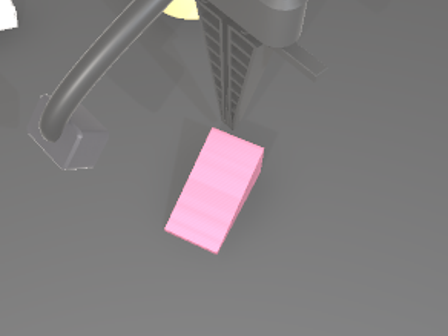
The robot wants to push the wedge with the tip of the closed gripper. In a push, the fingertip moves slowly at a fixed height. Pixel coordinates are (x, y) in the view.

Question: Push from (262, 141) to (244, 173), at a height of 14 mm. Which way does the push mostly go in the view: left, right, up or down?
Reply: down

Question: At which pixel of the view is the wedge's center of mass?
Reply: (220, 181)

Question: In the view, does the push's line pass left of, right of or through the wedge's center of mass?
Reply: Right of it

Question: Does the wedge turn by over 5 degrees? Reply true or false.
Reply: true
